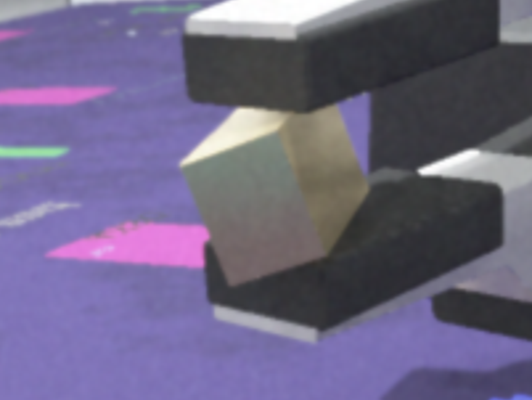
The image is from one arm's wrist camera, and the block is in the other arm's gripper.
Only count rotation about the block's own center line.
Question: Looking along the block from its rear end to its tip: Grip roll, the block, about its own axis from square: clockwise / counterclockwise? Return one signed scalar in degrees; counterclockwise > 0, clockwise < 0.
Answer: -17.4

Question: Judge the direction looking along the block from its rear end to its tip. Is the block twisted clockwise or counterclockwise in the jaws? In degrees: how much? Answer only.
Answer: Clockwise, 17.4 degrees

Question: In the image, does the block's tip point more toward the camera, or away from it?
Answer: Toward
